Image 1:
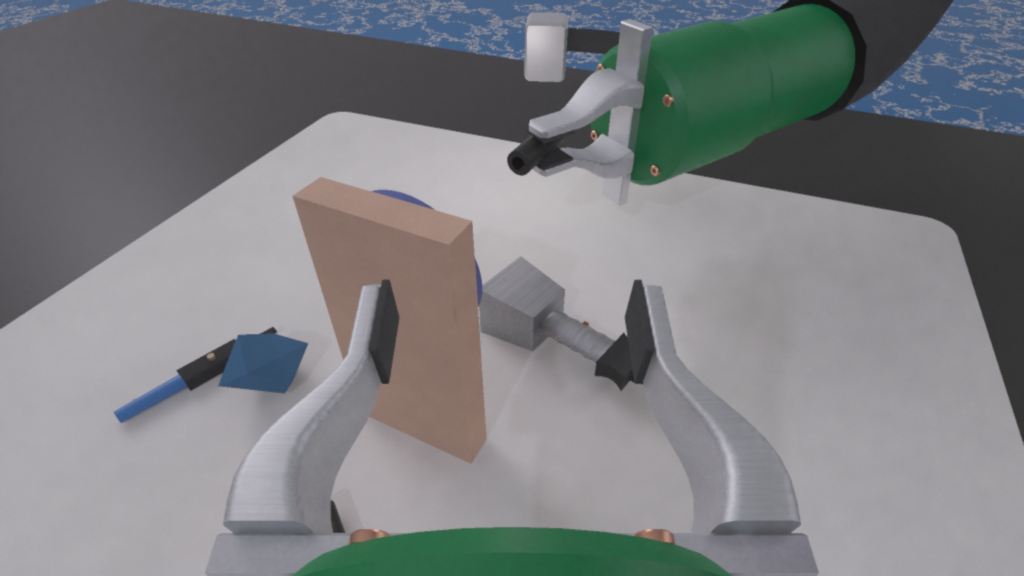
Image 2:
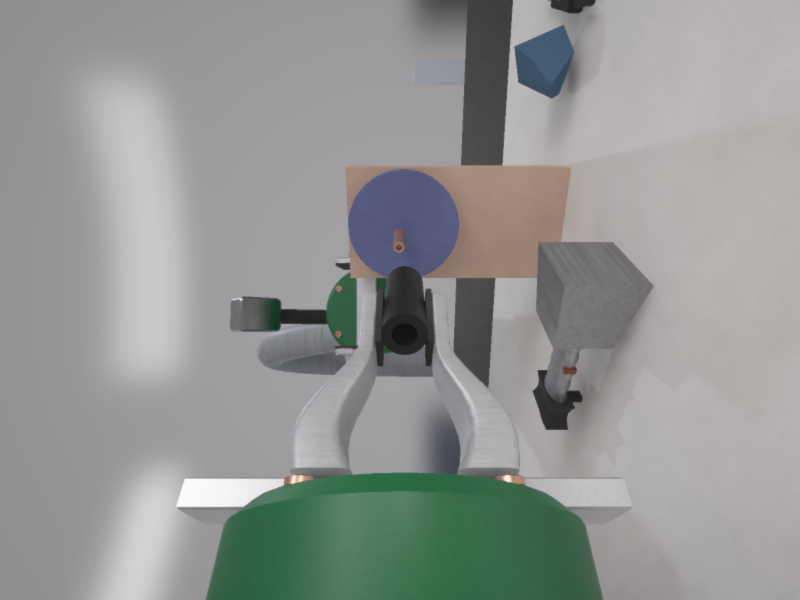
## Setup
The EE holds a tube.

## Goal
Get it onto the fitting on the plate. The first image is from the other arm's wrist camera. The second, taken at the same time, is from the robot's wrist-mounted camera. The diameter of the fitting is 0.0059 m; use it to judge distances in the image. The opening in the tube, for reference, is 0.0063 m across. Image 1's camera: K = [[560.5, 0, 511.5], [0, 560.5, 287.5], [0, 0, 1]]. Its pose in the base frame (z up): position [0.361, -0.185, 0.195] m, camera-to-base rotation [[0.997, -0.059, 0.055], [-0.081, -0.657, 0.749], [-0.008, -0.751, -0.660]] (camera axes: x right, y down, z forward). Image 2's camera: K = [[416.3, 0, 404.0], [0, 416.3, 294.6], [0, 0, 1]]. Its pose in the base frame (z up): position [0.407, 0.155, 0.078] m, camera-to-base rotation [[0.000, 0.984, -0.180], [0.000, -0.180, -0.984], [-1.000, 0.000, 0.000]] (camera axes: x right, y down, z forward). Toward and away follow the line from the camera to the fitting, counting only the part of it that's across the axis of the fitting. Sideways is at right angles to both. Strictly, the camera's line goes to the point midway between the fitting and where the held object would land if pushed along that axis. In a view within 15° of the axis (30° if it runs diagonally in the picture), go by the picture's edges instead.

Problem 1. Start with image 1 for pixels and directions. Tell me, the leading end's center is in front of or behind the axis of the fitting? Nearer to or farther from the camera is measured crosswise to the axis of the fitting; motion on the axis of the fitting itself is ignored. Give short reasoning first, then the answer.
Image 1: leading end at (518, 163), fitting at (457, 224)
Image 2: leading end at (404, 282), fitting at (398, 247)
Let g be the gap along the axis, d the offset away from image 1's camera, and s the offset downward in image 1
s ≈ -0.1 mm
In image 1 it looks 35.9 mm out along the axis: 0.73 g - 0.68 d = 35.9
In image 2 it looks 2.3 mm across the axis (right is positive): 0.74 d + 0.67 s = 2.3
Solving: g = 52.2 mm, d = 3.2 mm
=> behind
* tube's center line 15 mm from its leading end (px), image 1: (535, 148)
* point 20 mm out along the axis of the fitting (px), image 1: (485, 196)
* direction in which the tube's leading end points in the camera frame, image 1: [-0.50, 0.58, -0.65]
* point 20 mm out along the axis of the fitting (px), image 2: (398, 260)
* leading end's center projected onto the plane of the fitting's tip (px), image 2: (404, 242)
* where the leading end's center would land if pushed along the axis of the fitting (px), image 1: (453, 228)
